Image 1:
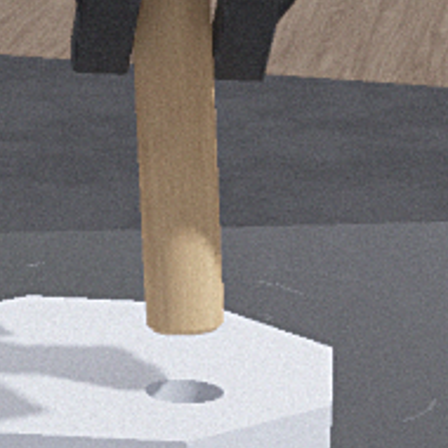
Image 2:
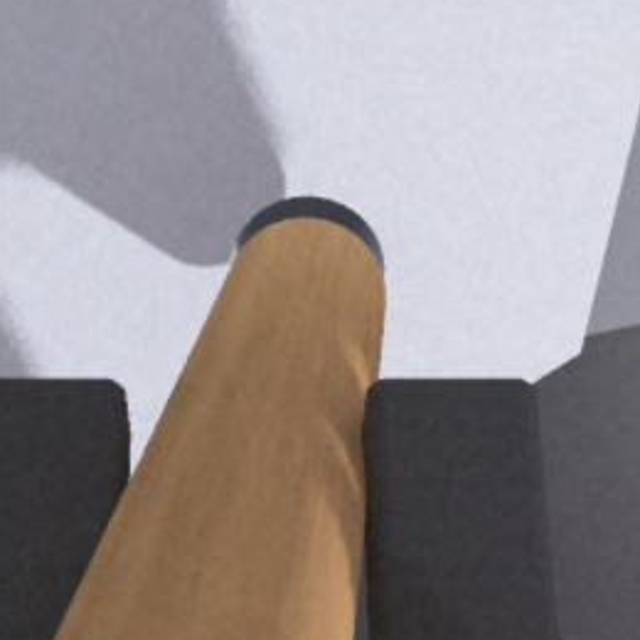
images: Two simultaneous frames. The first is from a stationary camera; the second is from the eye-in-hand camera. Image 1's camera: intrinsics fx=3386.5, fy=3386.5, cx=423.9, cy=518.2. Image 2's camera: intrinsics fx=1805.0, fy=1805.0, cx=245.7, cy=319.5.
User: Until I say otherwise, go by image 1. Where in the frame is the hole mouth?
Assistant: (184, 391)
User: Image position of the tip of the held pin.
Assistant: (185, 329)
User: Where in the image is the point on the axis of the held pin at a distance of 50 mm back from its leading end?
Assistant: (172, 48)
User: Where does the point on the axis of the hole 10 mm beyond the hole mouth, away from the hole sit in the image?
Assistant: (186, 337)
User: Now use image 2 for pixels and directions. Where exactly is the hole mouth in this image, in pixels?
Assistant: (307, 270)
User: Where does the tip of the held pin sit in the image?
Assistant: (306, 294)
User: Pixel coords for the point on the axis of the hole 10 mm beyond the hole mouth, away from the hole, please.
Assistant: (307, 306)
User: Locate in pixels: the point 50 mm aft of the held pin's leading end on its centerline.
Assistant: (250, 497)
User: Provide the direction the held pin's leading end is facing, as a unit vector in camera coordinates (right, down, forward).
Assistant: [0.10, -0.26, 0.96]
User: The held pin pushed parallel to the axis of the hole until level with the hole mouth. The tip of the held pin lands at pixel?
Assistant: (306, 254)
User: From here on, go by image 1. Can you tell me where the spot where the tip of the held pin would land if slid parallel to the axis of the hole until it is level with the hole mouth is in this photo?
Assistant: (183, 388)
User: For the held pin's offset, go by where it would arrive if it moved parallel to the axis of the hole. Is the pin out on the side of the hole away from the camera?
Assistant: Yes
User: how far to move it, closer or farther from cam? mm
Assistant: closer, 1.5 mm
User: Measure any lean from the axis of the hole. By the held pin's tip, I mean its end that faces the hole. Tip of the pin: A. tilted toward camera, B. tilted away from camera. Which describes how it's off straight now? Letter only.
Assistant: A
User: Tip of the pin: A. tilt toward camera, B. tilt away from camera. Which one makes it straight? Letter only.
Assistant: B
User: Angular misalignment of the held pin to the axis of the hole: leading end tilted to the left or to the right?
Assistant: right
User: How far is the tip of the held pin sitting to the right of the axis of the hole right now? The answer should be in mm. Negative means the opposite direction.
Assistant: -0.3
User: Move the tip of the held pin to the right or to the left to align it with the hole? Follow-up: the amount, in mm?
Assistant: right, 0.3 mm
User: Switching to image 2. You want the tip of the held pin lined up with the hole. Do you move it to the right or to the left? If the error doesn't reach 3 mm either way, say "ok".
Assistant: ok
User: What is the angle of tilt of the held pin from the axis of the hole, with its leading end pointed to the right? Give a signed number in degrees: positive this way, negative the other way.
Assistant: +4
